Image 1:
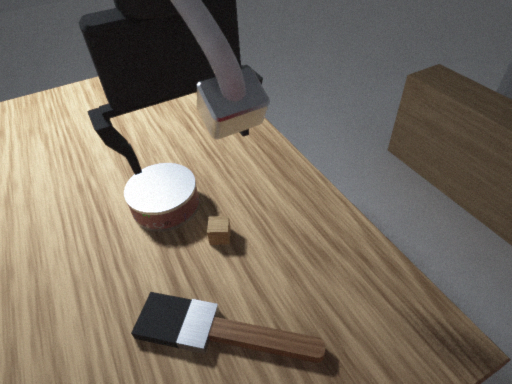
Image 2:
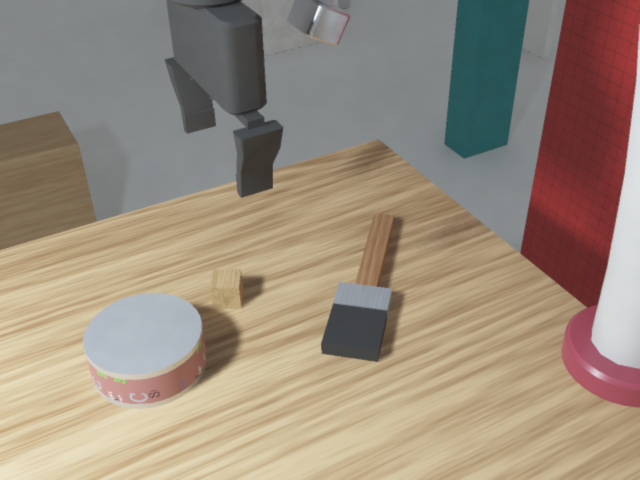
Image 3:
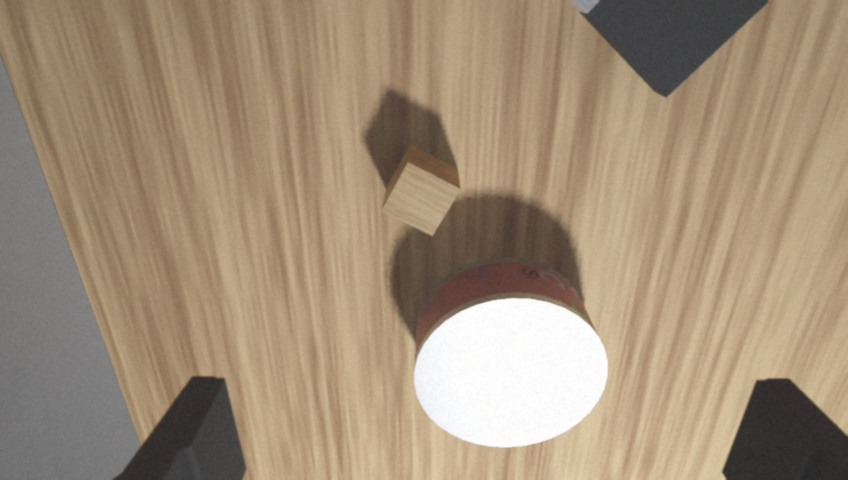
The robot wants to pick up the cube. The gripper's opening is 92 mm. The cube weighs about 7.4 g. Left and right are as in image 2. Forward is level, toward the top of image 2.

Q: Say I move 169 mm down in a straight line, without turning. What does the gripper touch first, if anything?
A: The table
